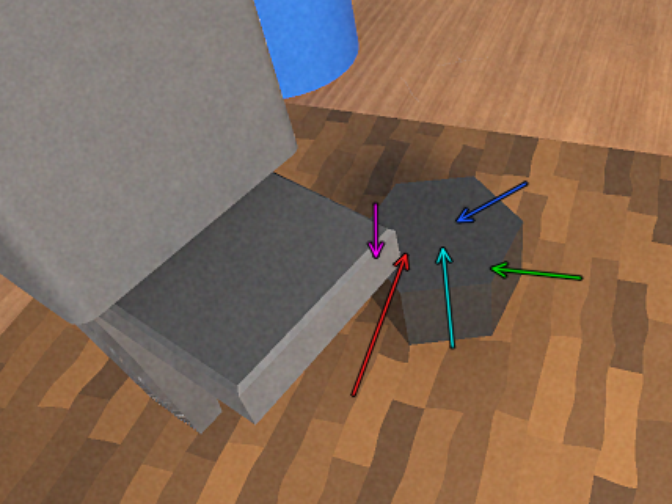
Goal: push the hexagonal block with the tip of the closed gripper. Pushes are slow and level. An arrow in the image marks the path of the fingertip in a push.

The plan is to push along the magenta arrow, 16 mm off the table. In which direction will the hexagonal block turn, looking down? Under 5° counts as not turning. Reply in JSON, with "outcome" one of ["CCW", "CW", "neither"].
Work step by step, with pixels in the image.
The push goes from (375, 204) to (376, 255).
In the image, it goes mostly down.
The center of mass is at (442, 257).
The push's line passes left of the center of mass.
Pushing down, left of the center of mass, turns it counterclockwise.
Answer: {"outcome": "CCW"}
